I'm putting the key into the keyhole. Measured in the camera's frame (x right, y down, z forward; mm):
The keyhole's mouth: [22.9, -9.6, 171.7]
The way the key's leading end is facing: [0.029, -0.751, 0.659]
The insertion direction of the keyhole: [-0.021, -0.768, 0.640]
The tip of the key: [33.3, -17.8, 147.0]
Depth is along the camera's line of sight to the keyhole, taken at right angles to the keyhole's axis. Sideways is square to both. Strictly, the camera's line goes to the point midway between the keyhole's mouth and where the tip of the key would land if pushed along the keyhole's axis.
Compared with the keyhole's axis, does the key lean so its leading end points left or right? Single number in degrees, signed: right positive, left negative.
+2.4
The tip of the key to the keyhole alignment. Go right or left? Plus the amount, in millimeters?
16 mm left
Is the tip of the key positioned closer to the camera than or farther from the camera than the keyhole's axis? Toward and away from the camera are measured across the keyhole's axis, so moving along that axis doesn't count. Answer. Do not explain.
Closer
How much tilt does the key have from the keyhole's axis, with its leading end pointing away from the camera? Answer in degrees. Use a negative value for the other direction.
+2.2
